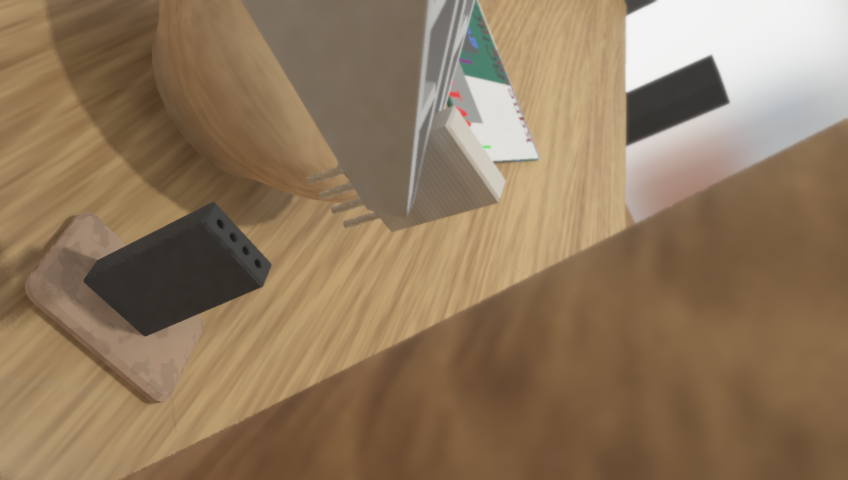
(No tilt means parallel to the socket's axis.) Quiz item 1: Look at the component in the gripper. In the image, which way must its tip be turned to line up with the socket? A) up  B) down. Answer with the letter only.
B
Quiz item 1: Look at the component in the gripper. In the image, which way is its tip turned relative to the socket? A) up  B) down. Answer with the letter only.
A
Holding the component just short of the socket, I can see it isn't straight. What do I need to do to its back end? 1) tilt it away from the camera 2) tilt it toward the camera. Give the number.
1
